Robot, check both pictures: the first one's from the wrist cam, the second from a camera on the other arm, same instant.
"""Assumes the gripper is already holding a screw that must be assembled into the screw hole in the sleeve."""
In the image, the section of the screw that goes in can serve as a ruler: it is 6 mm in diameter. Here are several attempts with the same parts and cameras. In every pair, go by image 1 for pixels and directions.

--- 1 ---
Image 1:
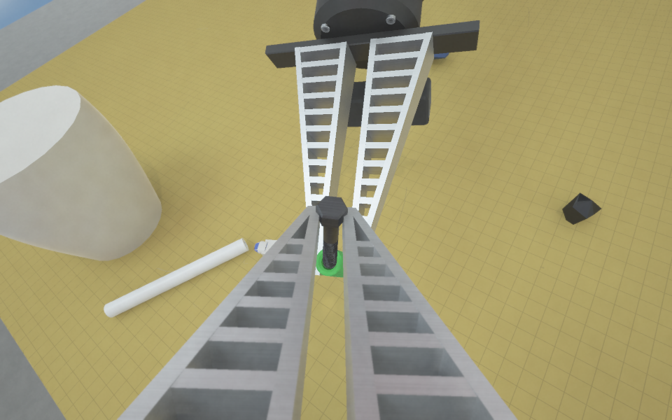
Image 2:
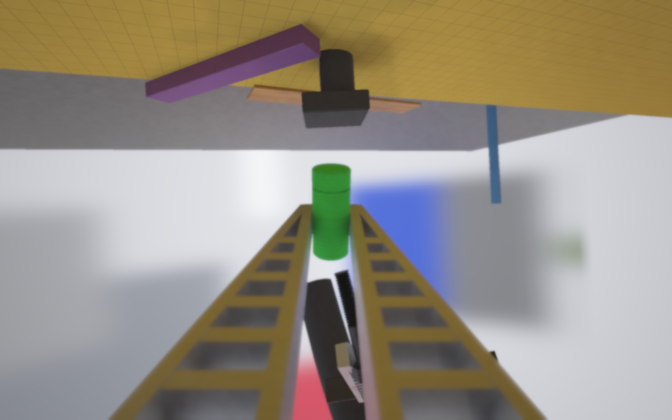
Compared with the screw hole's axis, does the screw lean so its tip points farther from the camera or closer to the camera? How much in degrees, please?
15° farther
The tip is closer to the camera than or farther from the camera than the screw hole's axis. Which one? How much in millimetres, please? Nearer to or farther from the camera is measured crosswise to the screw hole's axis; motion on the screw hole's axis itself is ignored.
4.0 mm closer
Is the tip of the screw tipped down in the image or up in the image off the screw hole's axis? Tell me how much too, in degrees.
28° down
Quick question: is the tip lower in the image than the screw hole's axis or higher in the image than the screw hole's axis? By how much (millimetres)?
0.3 mm lower

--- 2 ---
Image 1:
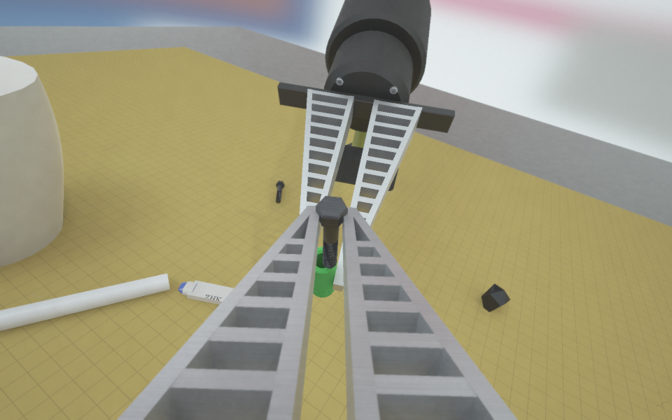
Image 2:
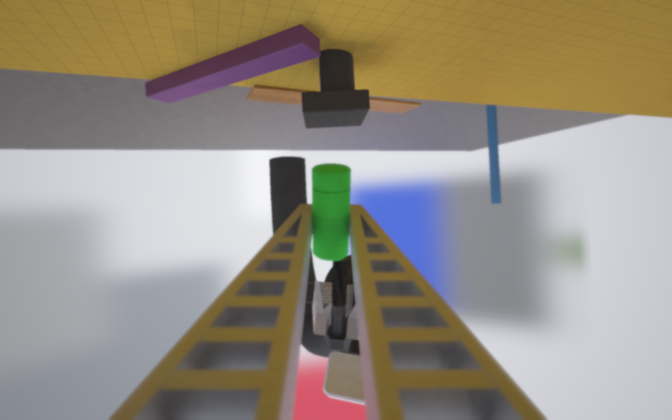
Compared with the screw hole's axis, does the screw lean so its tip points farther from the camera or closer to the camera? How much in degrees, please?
3° closer
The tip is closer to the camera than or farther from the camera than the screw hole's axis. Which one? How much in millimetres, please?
2.8 mm closer
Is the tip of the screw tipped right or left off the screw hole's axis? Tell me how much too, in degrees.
0°
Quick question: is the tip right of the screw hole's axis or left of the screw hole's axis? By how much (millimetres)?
3.1 mm right

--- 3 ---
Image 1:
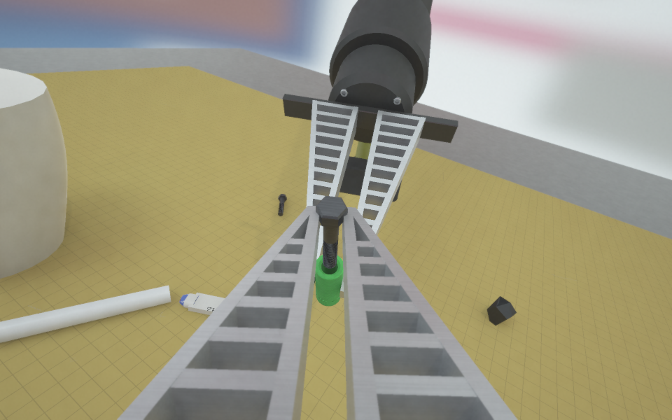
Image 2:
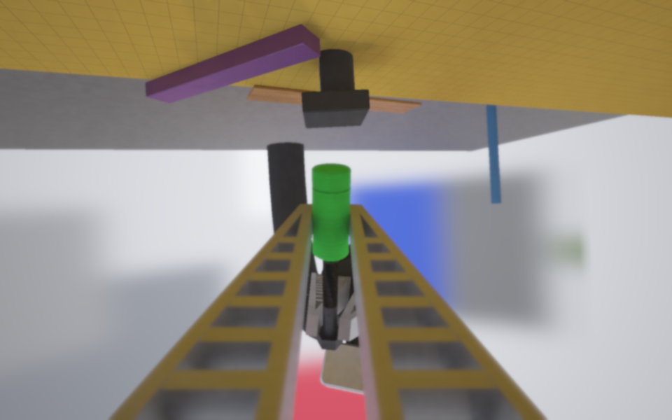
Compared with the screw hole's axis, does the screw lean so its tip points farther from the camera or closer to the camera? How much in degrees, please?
0°
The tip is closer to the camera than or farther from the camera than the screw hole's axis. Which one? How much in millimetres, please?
0.0 mm
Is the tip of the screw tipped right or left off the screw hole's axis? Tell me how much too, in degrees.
0°
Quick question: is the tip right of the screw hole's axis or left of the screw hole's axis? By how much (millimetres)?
0.0 mm
